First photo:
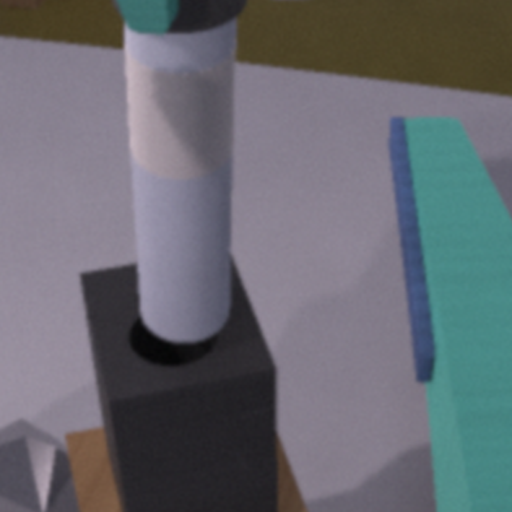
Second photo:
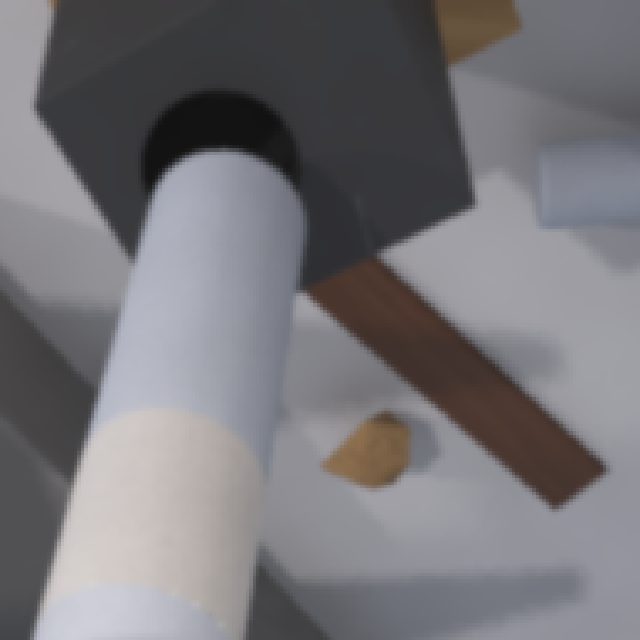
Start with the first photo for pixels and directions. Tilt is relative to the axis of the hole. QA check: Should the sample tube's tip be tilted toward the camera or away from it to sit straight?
The tip should be tilted 8° toward the camera.
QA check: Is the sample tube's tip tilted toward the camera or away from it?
The tip is tilted 8° away from the camera.
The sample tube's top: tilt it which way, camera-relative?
Away from the camera.
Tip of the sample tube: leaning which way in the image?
Left
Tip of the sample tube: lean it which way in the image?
Right
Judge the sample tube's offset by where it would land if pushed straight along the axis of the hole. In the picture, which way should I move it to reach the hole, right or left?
left
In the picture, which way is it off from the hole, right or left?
right
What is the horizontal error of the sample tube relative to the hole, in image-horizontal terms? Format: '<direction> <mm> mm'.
right 3 mm
